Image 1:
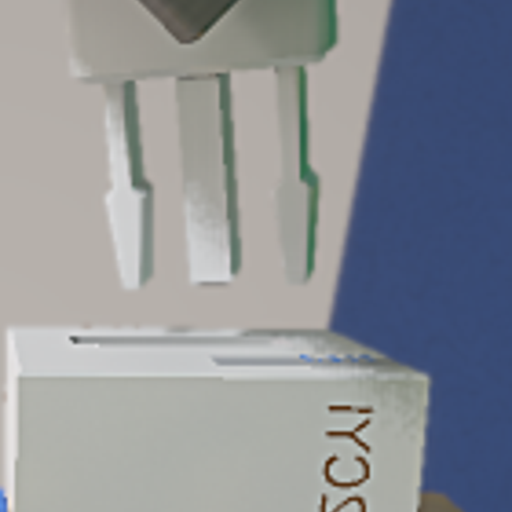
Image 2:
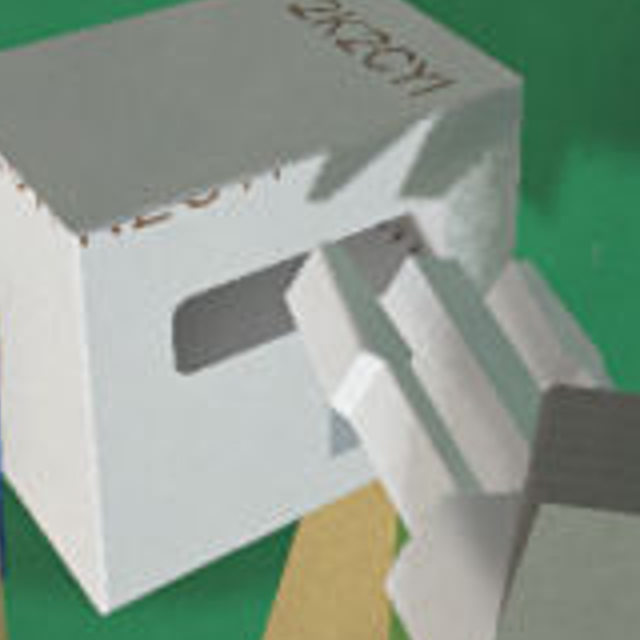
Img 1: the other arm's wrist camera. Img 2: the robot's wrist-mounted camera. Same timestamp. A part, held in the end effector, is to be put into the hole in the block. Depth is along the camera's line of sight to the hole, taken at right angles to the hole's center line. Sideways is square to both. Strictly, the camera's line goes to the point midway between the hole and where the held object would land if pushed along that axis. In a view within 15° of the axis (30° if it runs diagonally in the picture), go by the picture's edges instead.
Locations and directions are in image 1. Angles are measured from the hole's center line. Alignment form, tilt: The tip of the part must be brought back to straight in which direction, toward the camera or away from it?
The tip must be brought back 13° toward the camera.

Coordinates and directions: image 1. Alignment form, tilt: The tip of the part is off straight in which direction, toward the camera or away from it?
The tip is off straight by 13° away from the camera.

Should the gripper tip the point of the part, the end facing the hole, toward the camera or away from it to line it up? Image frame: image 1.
Toward the camera

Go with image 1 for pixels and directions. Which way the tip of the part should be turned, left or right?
It should be turned to the left.

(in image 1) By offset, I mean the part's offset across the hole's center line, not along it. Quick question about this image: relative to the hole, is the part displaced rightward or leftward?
It's displaced rightward.

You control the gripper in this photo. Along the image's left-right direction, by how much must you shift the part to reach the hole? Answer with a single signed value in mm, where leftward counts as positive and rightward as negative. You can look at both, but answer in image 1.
+3.5 mm

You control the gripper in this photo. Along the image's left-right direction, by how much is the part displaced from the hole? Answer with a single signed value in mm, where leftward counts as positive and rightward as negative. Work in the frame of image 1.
-3.5 mm

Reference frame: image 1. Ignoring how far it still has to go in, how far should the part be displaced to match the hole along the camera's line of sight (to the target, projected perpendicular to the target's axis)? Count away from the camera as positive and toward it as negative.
-3.2 mm

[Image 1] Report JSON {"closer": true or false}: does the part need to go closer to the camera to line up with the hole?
{"closer": true}

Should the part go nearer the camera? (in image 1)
Yes
